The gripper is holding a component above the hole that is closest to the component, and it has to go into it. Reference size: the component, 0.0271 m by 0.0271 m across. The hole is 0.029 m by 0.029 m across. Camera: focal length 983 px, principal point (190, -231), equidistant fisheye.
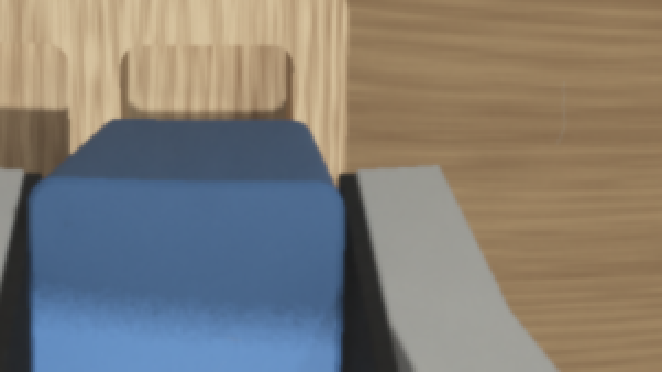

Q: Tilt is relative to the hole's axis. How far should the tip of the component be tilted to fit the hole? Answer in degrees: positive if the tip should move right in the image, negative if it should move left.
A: -2°

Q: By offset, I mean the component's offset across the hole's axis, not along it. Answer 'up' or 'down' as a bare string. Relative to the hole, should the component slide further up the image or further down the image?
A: up

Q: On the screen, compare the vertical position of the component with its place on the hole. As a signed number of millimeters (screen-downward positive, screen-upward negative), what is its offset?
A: +1.4 mm

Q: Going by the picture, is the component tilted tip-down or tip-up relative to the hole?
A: tip-down
